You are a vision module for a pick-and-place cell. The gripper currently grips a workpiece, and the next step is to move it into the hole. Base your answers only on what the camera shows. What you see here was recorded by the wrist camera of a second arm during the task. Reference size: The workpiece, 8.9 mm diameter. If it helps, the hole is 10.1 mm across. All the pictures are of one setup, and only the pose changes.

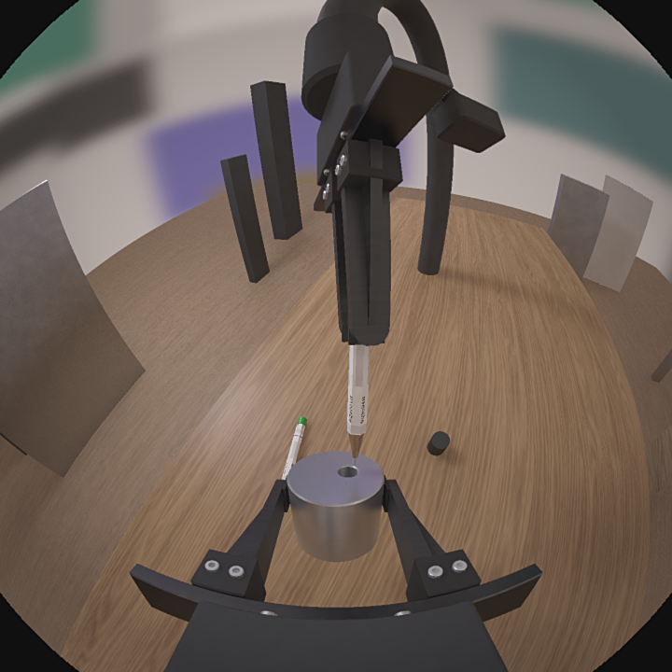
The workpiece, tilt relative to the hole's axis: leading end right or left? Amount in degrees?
left, 2°
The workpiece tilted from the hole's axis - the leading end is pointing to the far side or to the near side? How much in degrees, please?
0°
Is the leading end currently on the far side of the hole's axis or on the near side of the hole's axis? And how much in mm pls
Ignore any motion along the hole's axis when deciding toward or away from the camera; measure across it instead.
near side, 1.7 mm
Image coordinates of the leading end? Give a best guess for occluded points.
(354, 464)
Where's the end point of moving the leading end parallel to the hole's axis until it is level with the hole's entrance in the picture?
(354, 473)
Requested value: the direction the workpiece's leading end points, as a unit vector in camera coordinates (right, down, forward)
[-0.02, 0.99, 0.10]

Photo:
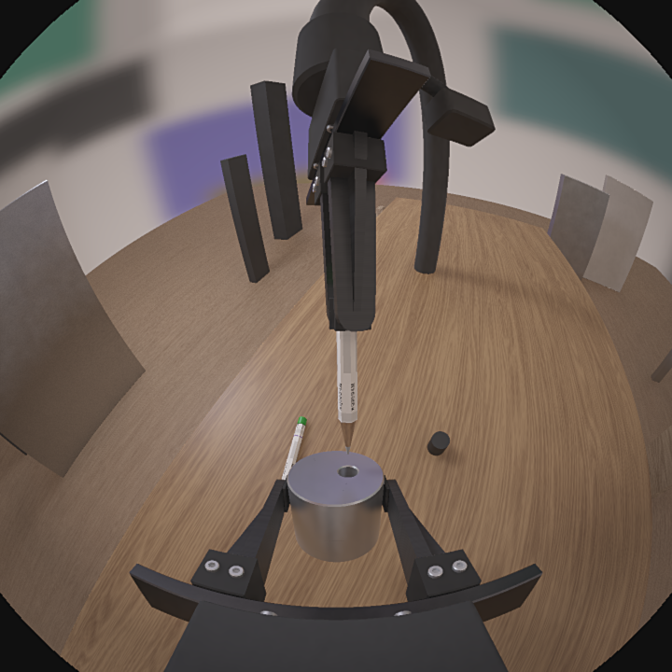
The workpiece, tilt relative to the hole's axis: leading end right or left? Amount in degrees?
0°
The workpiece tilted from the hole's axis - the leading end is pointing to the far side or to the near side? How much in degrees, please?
0°
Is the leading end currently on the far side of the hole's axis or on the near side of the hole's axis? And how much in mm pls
0.0 mm
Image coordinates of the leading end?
(347, 453)
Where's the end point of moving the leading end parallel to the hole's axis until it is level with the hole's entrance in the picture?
(348, 471)
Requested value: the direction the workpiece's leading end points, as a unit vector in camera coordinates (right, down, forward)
[0.02, 0.99, 0.10]

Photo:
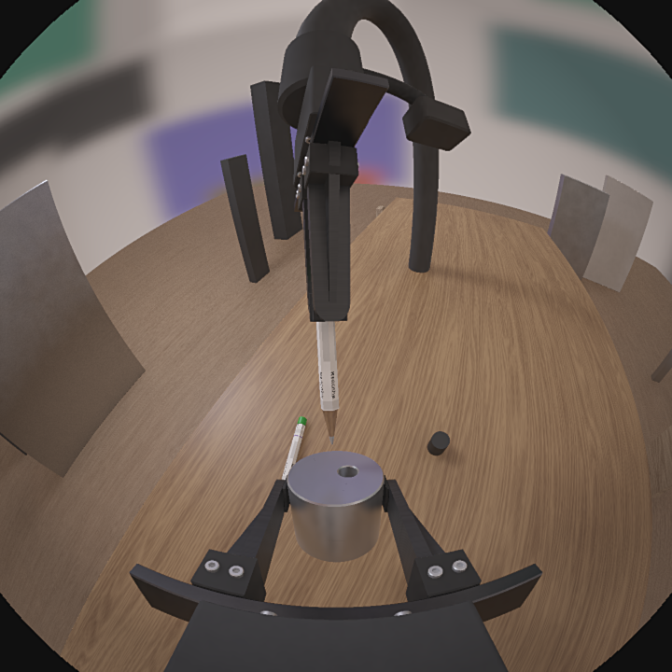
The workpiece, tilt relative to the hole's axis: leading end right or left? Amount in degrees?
right, 2°
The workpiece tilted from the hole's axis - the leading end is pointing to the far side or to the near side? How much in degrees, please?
near side, 5°
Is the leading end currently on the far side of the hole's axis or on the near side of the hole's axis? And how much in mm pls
far side, 3.9 mm
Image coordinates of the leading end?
(332, 444)
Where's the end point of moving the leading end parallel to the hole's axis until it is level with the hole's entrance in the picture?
(332, 467)
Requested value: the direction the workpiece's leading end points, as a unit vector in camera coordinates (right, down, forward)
[0.05, 1.00, 0.02]

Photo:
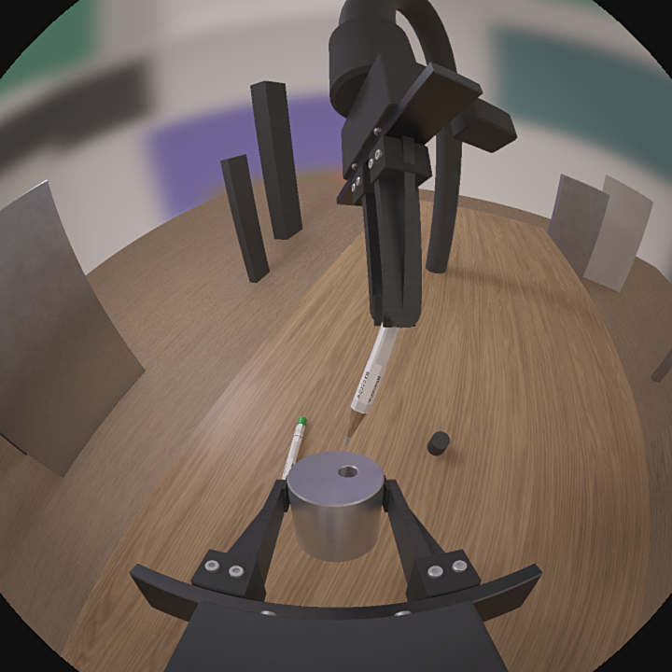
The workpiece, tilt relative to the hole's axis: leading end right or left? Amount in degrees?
left, 21°
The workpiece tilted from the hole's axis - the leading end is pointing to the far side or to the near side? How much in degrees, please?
near side, 4°
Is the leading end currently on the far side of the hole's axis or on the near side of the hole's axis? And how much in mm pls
near side, 0.4 mm
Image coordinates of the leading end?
(345, 444)
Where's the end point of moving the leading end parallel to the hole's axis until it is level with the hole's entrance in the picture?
(345, 471)
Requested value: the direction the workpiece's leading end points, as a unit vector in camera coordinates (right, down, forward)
[-0.34, 0.94, 0.04]

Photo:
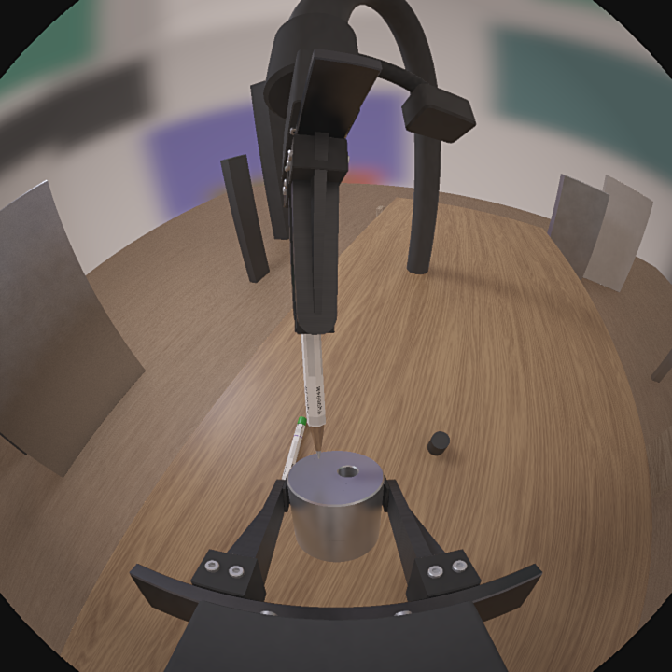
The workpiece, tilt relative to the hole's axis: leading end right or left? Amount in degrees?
right, 1°
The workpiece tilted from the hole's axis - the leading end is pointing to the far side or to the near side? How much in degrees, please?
near side, 1°
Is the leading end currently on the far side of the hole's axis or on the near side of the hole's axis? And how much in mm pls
near side, 2.1 mm
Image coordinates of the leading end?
(319, 458)
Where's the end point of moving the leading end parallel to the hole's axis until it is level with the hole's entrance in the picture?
(320, 474)
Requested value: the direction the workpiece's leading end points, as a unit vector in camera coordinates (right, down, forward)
[0.04, 1.00, 0.08]

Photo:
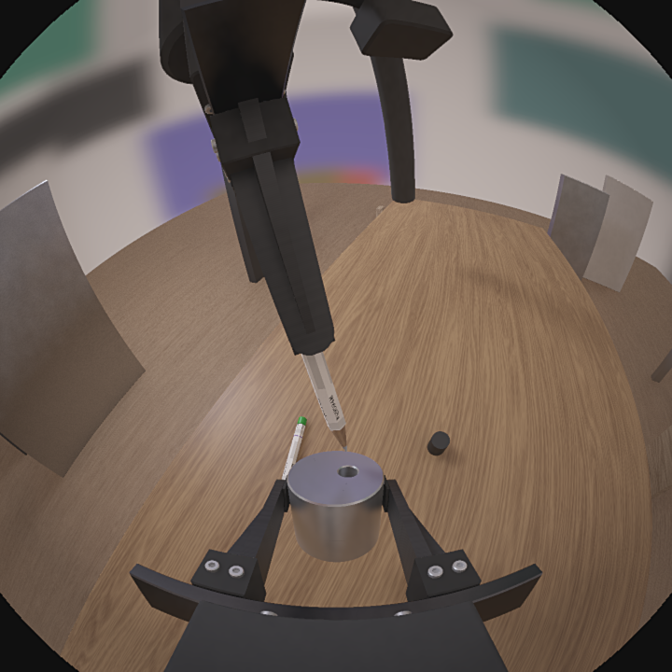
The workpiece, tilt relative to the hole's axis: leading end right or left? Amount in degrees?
right, 13°
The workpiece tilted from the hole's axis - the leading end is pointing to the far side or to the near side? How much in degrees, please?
far side, 17°
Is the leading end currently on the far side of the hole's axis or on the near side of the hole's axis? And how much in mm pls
far side, 2.2 mm
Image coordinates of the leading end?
(346, 451)
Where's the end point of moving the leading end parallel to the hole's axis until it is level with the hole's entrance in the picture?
(346, 468)
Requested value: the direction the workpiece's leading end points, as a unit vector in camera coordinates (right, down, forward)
[0.25, 0.89, 0.38]

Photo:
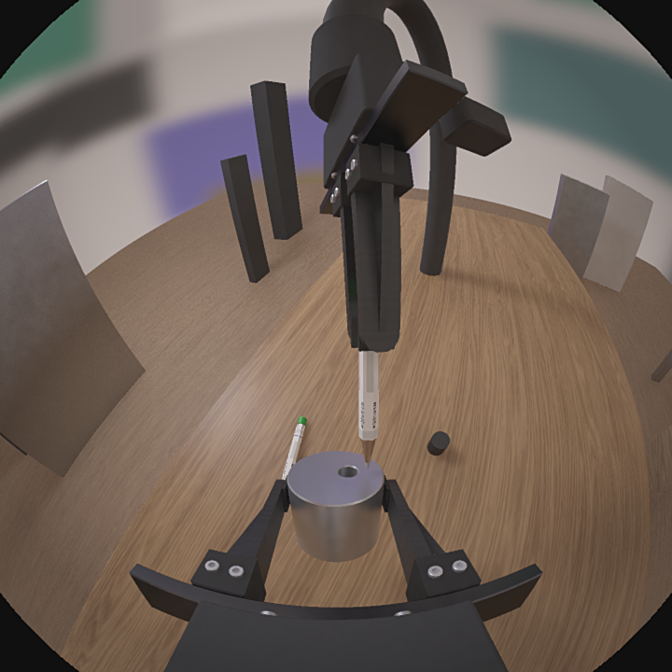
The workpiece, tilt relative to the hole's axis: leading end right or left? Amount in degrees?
0°
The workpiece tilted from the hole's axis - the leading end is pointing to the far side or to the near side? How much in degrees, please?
0°
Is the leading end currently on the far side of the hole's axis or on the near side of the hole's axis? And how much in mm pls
near side, 2.0 mm
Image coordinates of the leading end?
(367, 469)
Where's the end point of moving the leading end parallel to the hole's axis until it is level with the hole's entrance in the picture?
(367, 473)
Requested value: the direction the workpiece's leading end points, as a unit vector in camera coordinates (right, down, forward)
[0.02, 0.99, 0.10]
